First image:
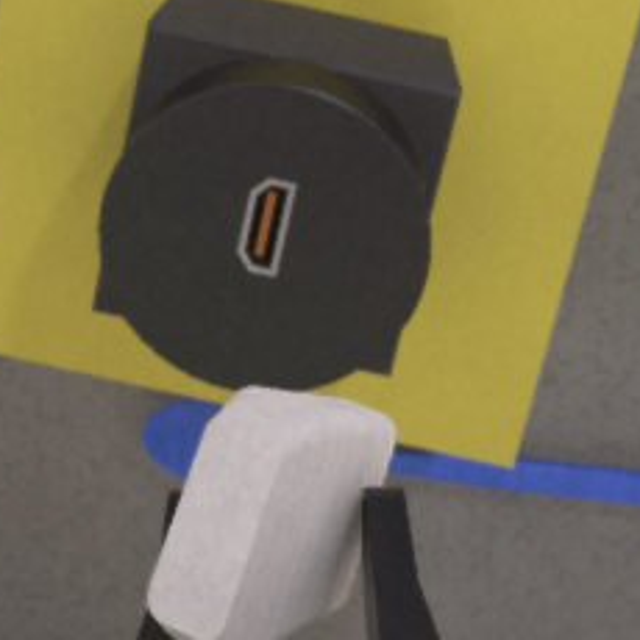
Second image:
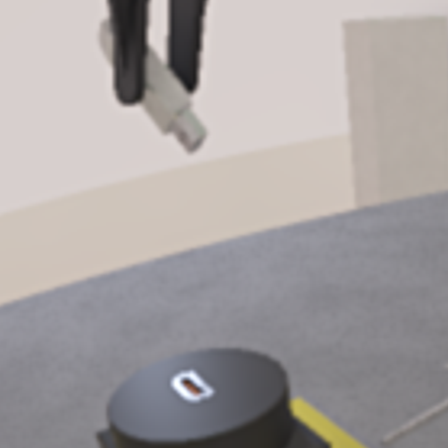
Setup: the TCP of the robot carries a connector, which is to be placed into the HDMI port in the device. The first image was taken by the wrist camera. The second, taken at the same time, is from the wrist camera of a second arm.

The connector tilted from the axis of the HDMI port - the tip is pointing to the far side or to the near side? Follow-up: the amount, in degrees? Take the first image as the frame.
far side, 31°
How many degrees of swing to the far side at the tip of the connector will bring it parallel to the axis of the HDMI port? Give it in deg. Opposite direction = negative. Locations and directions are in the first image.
-31
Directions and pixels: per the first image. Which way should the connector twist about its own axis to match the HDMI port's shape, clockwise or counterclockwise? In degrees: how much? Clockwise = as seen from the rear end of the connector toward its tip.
counterclockwise, 3°
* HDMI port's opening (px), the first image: (265, 226)
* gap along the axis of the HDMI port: 68 mm
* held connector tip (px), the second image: (198, 145)
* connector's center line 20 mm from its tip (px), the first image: (305, 507)
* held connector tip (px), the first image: (356, 497)
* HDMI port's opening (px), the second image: (190, 386)
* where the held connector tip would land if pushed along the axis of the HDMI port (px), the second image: (232, 366)
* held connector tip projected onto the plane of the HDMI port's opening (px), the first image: (360, 230)
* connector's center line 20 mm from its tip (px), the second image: (156, 89)
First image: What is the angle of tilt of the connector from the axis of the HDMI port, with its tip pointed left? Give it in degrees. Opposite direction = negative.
-16
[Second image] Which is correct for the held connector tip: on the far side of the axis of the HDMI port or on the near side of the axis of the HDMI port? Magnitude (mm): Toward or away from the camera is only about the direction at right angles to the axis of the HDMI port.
far side, 8 mm
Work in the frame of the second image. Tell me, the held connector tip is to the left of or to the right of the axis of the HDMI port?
right
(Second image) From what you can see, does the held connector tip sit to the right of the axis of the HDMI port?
yes
